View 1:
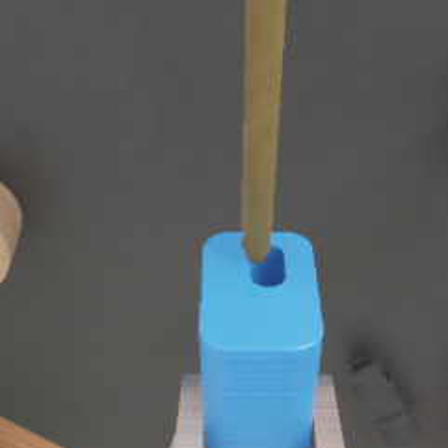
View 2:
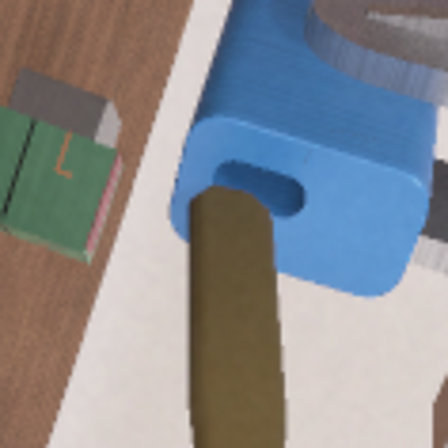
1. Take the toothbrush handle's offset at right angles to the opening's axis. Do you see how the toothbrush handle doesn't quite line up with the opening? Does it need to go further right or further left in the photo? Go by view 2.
It needs to go further right.
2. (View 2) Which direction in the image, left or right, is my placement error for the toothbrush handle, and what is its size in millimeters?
Left, 3.6 mm
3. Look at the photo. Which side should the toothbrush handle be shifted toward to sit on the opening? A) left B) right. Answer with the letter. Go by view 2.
B
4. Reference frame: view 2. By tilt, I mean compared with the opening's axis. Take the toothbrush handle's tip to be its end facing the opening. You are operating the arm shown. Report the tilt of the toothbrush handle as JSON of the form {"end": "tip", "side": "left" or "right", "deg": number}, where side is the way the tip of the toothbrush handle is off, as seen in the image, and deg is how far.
{"end": "tip", "side": "left", "deg": 10}
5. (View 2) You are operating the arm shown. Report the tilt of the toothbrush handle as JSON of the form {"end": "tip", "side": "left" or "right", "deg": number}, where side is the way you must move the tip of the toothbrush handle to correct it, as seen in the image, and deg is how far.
{"end": "tip", "side": "right", "deg": 10}
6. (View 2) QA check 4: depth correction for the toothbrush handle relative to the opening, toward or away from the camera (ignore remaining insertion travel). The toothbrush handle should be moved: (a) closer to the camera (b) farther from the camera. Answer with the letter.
a
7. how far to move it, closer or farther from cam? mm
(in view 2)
closer, 2.0 mm
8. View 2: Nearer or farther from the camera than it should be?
farther
